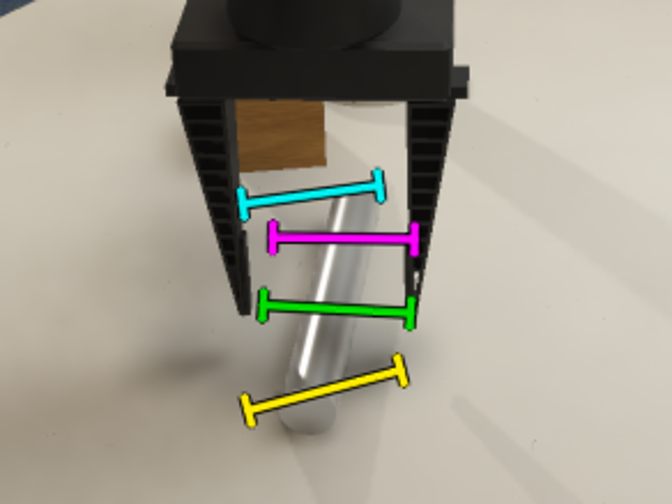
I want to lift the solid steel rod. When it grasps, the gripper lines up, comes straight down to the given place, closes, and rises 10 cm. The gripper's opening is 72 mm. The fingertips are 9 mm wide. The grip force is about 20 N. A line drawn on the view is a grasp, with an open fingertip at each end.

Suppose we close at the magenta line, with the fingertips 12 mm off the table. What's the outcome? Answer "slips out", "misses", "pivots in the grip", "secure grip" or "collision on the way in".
pivots in the grip
